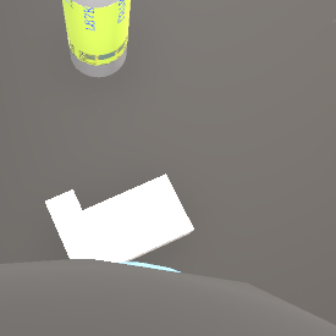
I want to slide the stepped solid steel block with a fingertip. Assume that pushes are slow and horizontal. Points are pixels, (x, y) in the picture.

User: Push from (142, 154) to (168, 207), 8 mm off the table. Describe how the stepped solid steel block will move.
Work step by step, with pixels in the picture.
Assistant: In the picture, it goes mostly down.
The center of mass is at (108, 231).
The push's line passes right of the center of mass.
Pushing down, right of the center of mass, turns it clockwise.
Answer: It slides, and turns clockwise by about 30° (seen from above).
